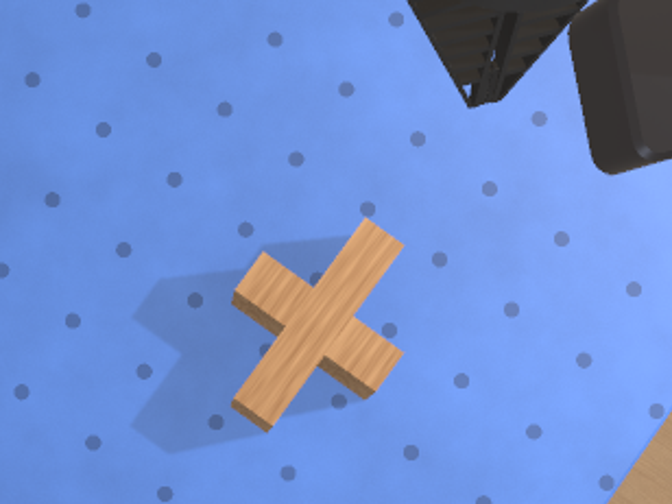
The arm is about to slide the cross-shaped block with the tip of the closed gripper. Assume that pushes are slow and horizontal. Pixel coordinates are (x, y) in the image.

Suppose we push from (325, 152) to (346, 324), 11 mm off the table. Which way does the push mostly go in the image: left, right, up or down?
down

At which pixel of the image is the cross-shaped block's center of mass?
(315, 327)

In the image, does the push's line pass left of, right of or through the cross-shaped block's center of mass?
Right of it

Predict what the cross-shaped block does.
It slides, and turns clockwise by about 25° (seen from above).
